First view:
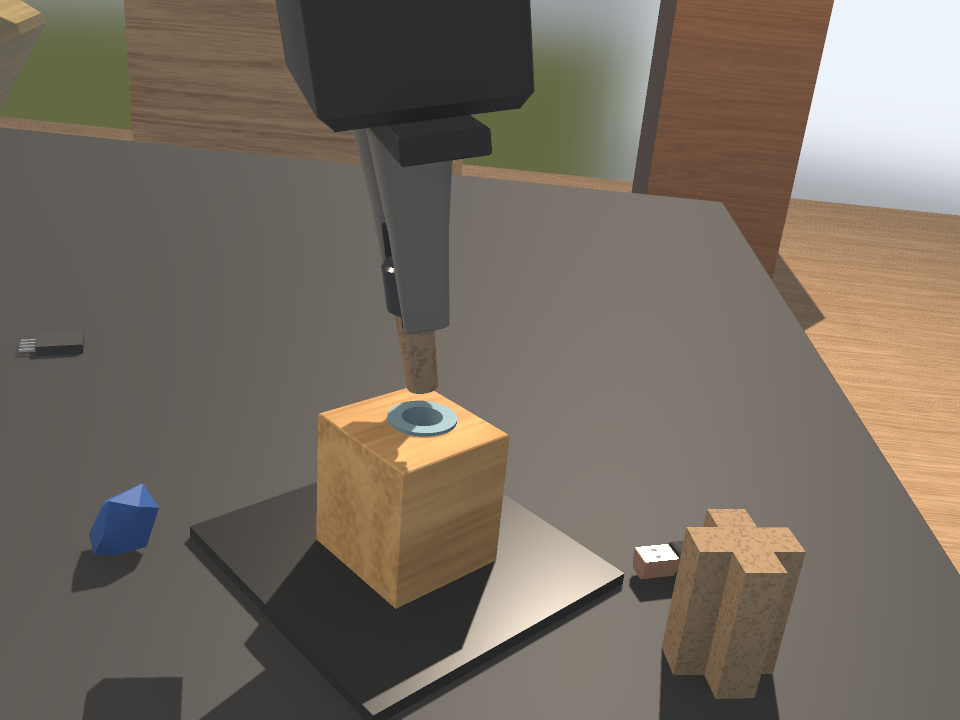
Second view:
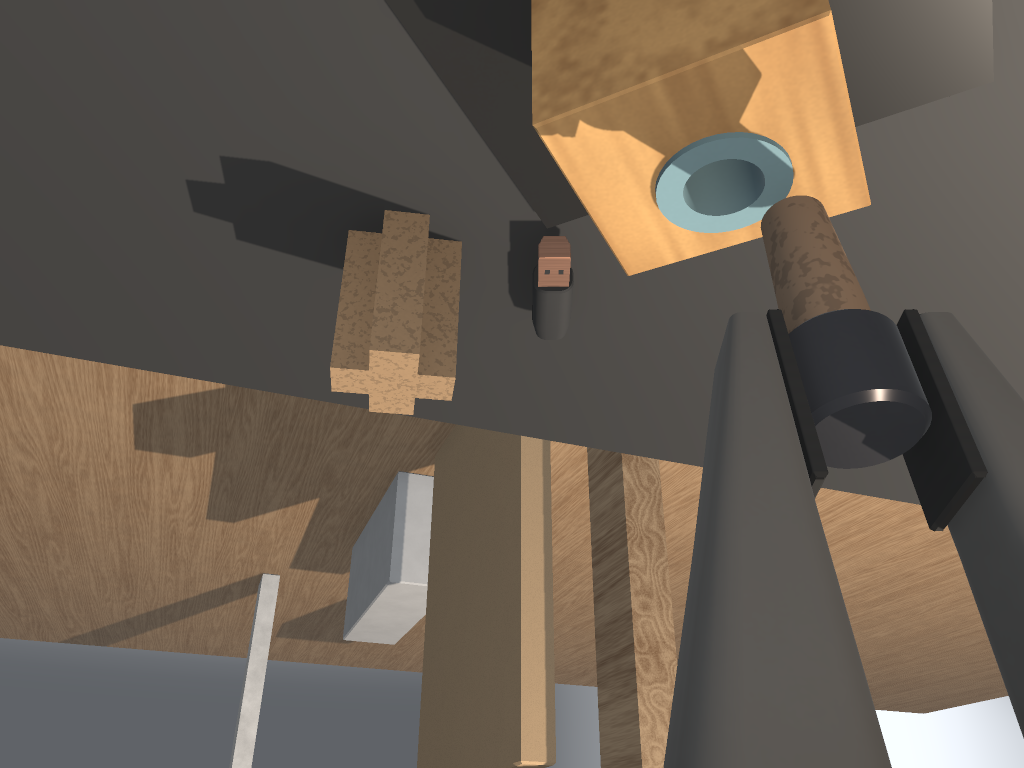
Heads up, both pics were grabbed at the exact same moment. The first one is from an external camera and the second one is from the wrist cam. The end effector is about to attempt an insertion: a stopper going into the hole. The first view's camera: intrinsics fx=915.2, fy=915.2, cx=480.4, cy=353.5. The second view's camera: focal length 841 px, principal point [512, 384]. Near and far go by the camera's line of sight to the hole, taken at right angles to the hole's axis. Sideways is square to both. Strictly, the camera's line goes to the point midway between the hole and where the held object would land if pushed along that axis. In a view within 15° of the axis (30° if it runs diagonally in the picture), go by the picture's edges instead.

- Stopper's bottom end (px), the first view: [422, 386]
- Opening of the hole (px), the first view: [422, 416]
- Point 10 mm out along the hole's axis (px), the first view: [424, 386]
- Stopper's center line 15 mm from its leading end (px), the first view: [417, 342]
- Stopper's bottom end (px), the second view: [792, 220]
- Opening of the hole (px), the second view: [723, 188]
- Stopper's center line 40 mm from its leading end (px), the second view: [862, 429]
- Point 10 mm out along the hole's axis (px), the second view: [731, 238]
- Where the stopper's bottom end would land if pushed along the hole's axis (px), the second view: [788, 198]
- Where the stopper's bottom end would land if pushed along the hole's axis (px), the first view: [422, 400]
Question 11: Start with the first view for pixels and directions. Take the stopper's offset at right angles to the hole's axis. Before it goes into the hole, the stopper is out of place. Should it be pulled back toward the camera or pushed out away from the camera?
Pulled back
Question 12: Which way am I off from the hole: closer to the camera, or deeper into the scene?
Deeper into the scene.
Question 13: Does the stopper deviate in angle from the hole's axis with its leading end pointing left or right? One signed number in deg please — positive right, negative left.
9.2
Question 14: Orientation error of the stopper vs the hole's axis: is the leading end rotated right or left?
Right
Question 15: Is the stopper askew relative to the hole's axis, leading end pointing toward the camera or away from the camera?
Away
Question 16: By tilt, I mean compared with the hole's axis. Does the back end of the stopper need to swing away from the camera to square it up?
Yes
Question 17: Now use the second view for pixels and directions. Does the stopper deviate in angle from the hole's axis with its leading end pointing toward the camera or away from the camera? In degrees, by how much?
Away, 8.6°
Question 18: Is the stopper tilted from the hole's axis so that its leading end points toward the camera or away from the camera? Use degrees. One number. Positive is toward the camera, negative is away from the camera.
-8.6
